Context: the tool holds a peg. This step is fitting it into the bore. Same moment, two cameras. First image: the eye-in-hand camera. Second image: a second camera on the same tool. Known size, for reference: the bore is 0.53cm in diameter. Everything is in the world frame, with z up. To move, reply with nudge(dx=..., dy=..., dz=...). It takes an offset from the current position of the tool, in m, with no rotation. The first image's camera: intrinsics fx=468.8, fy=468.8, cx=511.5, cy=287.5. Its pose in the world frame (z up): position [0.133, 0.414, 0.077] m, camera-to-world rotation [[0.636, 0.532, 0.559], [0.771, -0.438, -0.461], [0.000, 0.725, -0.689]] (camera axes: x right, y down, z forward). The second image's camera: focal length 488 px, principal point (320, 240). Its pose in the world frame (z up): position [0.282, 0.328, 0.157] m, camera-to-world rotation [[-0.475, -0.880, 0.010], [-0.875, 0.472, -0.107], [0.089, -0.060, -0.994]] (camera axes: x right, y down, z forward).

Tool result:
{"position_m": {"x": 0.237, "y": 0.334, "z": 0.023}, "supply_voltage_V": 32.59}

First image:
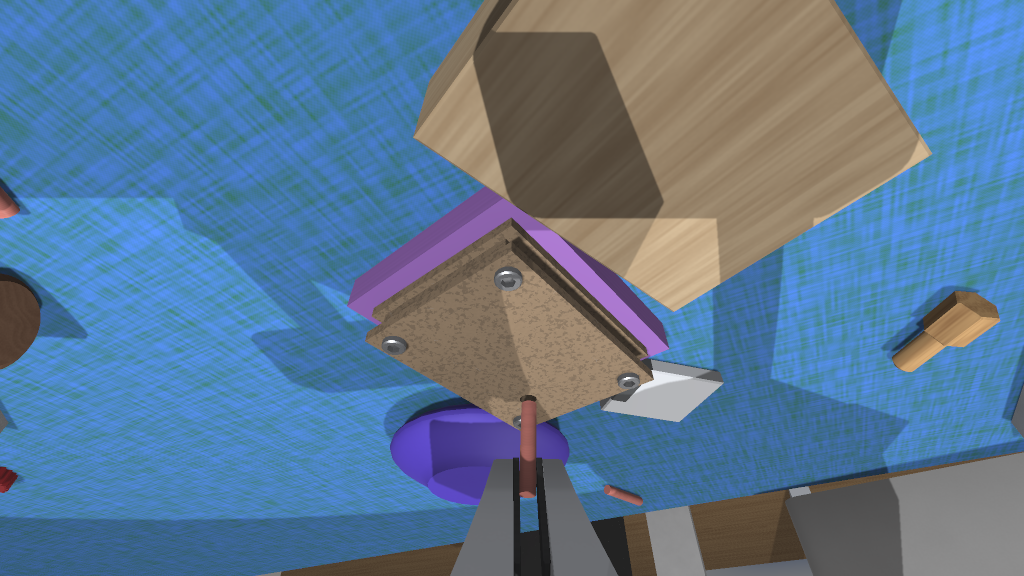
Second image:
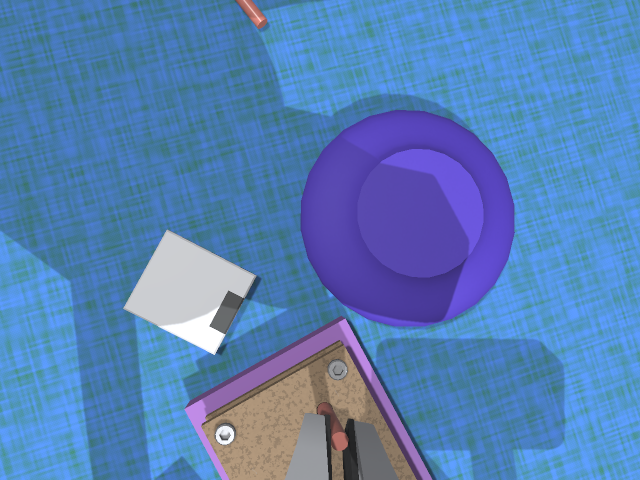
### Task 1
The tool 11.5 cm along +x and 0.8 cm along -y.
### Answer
nudge(dx=0.115, dy=-0.008, dz=0.000)
